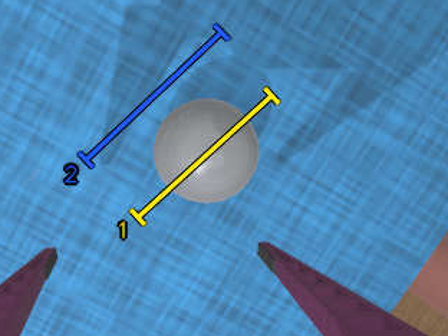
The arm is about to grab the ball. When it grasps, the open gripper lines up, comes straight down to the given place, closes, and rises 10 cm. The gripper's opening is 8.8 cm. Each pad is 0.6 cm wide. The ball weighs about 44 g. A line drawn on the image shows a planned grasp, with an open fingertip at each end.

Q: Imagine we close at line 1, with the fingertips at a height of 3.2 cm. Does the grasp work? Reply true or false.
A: true
